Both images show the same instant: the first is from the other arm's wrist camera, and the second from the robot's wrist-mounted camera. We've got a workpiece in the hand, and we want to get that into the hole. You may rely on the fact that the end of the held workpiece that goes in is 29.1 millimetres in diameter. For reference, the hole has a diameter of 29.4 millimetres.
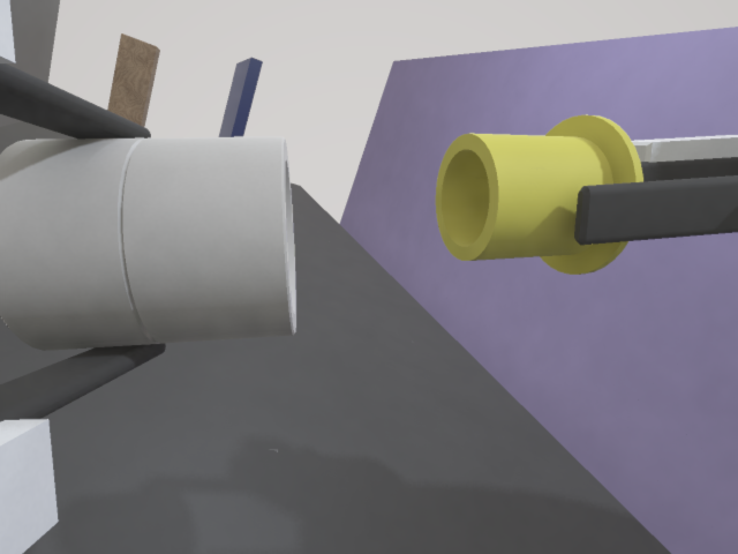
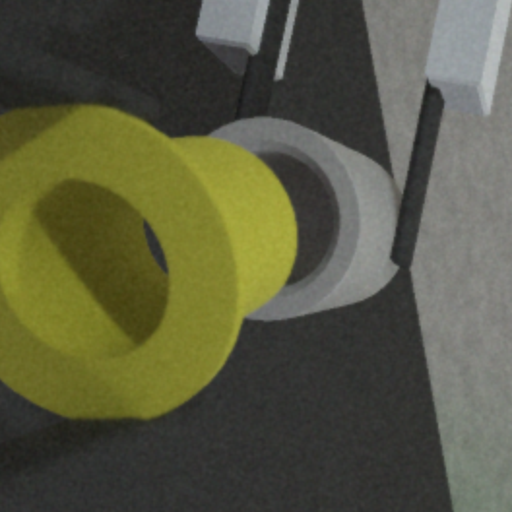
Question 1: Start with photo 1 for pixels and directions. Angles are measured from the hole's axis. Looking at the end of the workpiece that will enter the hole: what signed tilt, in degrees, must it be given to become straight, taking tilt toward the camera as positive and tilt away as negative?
-11°

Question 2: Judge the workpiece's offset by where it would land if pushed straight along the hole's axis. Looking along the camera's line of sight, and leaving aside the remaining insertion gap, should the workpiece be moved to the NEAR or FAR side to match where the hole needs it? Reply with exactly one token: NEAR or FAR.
NEAR

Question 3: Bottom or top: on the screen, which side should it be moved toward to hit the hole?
bottom

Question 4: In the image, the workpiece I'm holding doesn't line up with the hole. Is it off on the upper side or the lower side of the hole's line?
upper

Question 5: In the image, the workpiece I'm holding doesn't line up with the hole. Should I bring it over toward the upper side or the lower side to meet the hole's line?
lower
